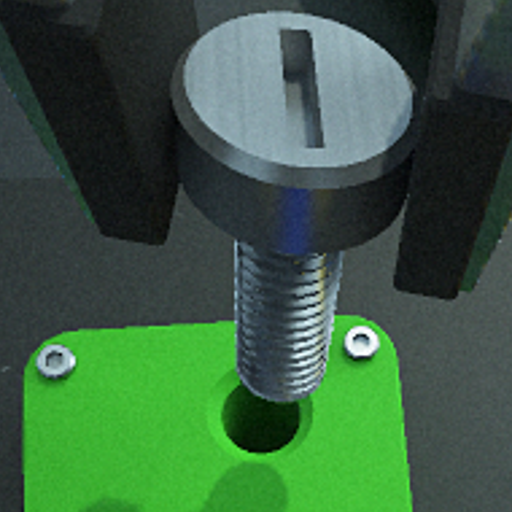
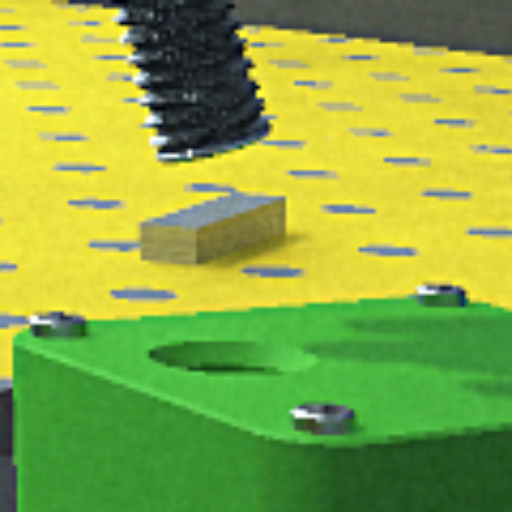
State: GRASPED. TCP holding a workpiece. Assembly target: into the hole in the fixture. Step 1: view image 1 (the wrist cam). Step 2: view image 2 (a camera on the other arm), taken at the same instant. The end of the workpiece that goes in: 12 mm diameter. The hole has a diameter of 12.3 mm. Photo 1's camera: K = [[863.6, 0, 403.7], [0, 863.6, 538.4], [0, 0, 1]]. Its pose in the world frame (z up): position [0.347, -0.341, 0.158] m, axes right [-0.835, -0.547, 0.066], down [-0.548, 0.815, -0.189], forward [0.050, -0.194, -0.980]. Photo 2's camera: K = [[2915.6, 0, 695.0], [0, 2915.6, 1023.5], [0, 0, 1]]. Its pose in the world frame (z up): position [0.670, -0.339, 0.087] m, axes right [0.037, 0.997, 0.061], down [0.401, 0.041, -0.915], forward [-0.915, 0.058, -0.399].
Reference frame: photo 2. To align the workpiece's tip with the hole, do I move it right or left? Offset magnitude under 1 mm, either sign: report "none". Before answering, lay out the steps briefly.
Tip at (215, 147), hole at (232, 357)
Gap along the axis ≈ 19.1 mm
Pushed straight in, it lands at (216, 347)
Its miss has a component of 16.8 px left
Scale that way ≈ 10.35 px/mm
Offset = 16.8 / 10.35 = 1.6 mm
Answer: right
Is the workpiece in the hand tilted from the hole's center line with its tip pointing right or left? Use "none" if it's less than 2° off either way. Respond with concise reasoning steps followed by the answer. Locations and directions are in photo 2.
Tip at (215, 147)
10 mm back along its center line: (184, 41)
If it were straight, that would be at (214, 37)
The difference has a component of 30.1 px left
At about 10.75 px/mm, that's 30.1 / 10.75 = 2.8 mm
Its rear end leans asin(2.8 / 10) = 16° that way, so its tip points right
Answer: right
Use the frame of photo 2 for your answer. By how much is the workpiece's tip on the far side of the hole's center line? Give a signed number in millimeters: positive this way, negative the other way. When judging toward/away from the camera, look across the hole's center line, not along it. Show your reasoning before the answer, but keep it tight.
Photo 2: tip at (215, 147), hole at (232, 357)
Photo 1: tip at (280, 368), hole at (259, 411)
Let g be the gap along the axis, d the offset away from photo 2's camera, and s the offset to the right in photo 2
s ≈ -1.6 mm
In photo 2 it looks 19.6 mm out along the axis: 0.98 g + 0.19 d = 19.6
In photo 1 it looks 4.8 mm out along the axis: 0.34 g - 0.65 d - 0.67 s = 4.8
Solving: g = 19.2 mm, d = 4.3 mm
Answer: 4.3
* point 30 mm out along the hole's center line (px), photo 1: (235, 328)
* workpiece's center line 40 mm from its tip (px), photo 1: (299, 100)
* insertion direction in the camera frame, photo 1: [-0.07, 0.19, 0.98]
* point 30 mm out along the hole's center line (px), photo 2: (232, 33)
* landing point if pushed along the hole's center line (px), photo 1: (290, 415)
